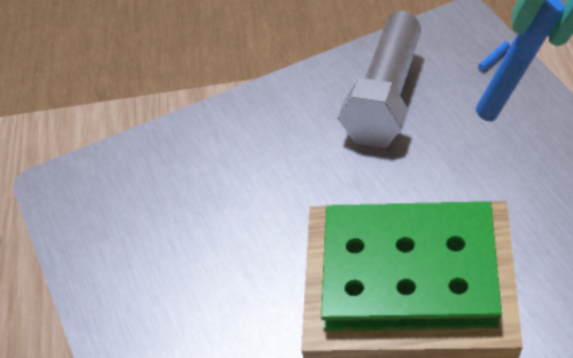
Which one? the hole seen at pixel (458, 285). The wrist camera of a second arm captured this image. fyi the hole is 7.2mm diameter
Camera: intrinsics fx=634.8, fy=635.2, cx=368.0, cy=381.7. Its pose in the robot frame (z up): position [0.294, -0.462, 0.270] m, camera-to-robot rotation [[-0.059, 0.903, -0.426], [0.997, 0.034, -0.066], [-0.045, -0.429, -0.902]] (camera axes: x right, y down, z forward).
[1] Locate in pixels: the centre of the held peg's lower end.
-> (485, 113)
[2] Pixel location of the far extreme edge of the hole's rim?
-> (459, 277)
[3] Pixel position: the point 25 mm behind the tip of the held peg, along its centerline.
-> (543, 15)
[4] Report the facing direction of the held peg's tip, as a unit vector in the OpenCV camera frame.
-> [-0.29, 0.39, 0.88]
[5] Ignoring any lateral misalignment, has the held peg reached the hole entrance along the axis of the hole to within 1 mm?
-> no
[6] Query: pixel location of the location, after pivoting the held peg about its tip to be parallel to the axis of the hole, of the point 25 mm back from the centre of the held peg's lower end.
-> (501, 8)
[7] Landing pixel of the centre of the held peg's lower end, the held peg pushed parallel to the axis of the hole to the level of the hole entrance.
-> (456, 308)
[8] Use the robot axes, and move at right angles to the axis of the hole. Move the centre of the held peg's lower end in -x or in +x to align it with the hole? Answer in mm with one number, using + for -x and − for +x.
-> 9.3
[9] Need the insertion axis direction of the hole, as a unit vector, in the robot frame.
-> [0.00, 0.00, -1.00]
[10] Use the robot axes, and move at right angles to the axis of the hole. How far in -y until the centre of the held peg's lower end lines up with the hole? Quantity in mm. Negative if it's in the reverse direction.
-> -0.6
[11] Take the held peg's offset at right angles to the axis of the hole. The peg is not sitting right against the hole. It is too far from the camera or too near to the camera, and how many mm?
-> Too near to the camera, by 9.3 mm.
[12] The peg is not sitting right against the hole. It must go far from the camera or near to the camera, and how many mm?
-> Far from the camera, by 9.3 mm.
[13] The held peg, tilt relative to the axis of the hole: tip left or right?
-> left
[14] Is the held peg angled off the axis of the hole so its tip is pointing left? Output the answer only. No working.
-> yes
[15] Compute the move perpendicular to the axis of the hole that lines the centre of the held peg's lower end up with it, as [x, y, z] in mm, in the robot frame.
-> [-9.3, 0.6, 0.0]
